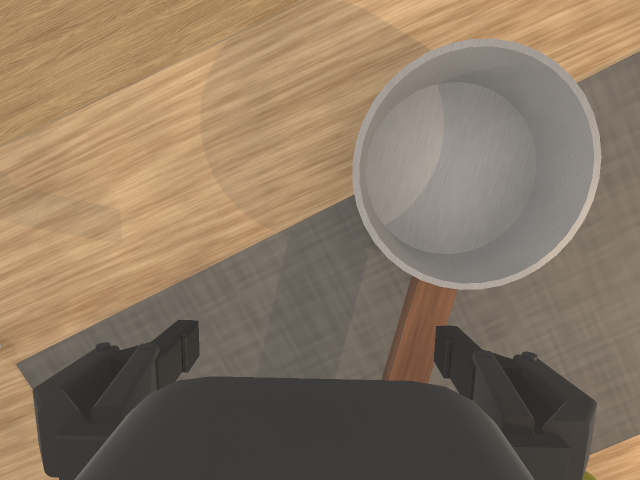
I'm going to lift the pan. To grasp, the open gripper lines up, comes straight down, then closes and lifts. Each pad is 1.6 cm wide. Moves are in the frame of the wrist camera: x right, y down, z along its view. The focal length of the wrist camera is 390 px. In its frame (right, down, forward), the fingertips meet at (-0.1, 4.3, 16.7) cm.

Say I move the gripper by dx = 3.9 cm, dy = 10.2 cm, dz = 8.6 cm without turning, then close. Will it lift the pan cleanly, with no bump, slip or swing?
No.

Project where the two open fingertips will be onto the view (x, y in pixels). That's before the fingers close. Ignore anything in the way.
(300, 460) and (455, 464)
